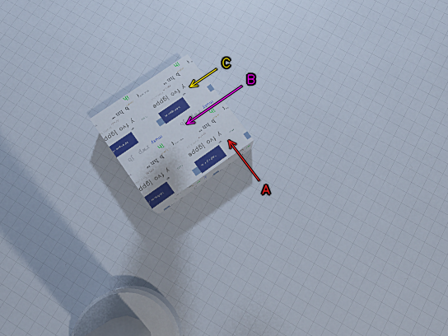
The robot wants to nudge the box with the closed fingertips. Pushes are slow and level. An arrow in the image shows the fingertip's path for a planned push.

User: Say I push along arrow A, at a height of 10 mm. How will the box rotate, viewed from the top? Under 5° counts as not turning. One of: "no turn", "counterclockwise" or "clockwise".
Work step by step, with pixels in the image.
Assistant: The push goes from [259, 180] to [229, 140].
In the image, it goes mostly up.
The center of mass is at [173, 134].
The push's line passes right of the center of mass.
Pushing up, right of the center of mass, turns it counterclockwise.
Answer: counterclockwise
